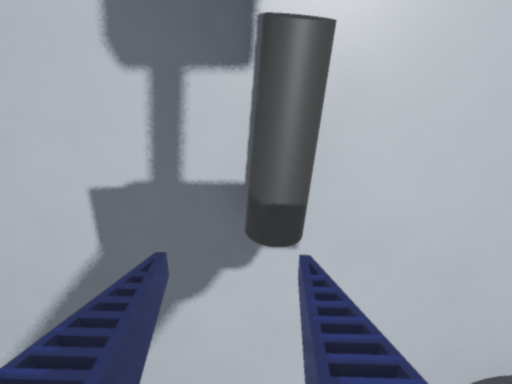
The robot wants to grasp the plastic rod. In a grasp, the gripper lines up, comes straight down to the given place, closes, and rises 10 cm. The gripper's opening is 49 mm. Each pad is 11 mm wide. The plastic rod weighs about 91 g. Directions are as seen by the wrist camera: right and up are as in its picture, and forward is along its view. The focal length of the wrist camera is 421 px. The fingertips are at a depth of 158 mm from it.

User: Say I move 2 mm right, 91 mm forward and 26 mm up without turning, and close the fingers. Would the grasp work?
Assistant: No.

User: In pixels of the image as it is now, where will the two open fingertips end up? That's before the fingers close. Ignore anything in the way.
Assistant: [203, 194] and [286, 195]

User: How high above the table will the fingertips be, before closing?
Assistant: 2 mm

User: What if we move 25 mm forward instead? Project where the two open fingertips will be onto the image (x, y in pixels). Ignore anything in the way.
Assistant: [179, 254] and [292, 256]

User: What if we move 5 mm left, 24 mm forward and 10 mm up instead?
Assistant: [167, 232] and [280, 234]

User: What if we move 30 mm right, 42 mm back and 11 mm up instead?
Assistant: [244, 251] and [423, 255]
